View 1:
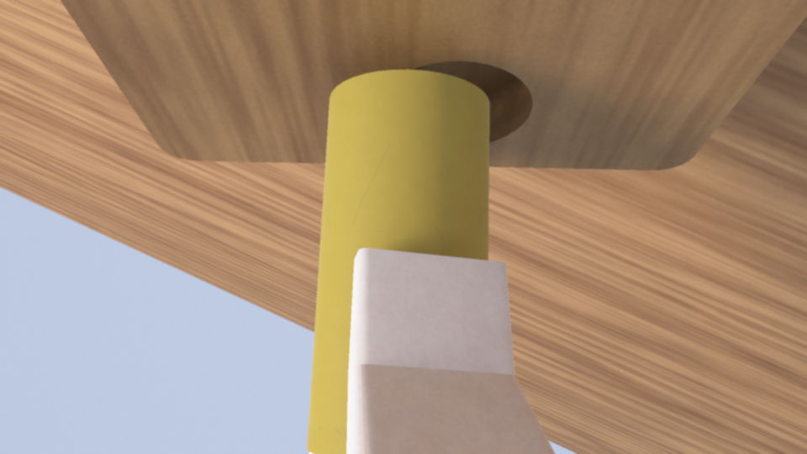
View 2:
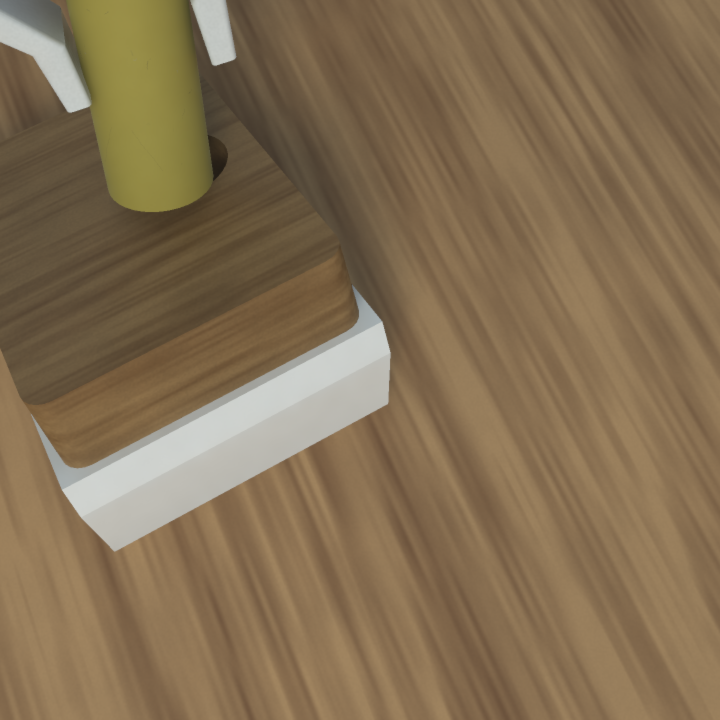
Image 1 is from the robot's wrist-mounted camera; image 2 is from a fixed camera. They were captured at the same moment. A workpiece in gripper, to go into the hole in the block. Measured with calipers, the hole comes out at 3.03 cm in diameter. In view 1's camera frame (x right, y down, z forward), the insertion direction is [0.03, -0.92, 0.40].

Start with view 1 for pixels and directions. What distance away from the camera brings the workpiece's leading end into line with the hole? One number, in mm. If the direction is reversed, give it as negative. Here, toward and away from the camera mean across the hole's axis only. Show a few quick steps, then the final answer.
View 1: tip at [409, 105], hole at [455, 108]
View 2: tip at [160, 180], hole at [177, 166]
Let g be the gap along the axis, d the offset away from view 1's camera, and s the offset to the right in view 1
s ≈ -8.8 mm
In view 1 it looks -0.7 mm out along the axis: 0.83 g + 0.55 d + 0.02 s = -0.7
In view 2 it looks -6.0 mm across the axis (right is positive): 0.99 d - 0.17 s = -6.0
Solving: g = 4.4 mm, d = -7.6 mm
Final answer: 7.6
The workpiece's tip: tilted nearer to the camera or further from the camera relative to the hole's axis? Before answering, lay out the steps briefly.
If it were straight, the workpiece would be seen about 56° from end-on
It's seen about 67° from end-on
Its rear end leans 67 - 56 = 11° further from the camera, so its tip points nearer to the camera
Final answer: nearer
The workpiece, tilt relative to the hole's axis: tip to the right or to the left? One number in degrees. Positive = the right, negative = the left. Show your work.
Tip at [409, 105]
20 mm back along its center line: [405, 209]
If it were straight, that would be at [406, 202]
The difference has a component of 1.8 px to the left
At about 5.66 px/mm, that's 1.8 / 5.66 = 0.3 mm
Its rear end leans asin(0.3 / 20) = 1° that way, so its tip points to the right
Final answer: 1
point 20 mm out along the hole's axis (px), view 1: [455, 199]
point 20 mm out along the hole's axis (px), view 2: [155, 110]
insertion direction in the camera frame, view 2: [0.20, 0.65, 0.73]
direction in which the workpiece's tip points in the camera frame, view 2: [0.03, 0.72, 0.69]
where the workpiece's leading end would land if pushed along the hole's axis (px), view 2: [165, 192]
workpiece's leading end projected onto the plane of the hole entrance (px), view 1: [410, 86]
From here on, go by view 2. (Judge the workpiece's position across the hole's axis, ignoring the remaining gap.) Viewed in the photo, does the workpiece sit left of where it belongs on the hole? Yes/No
Yes
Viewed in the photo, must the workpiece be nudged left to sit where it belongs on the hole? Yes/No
No
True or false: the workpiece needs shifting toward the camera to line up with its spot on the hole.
False
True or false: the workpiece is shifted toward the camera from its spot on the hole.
True
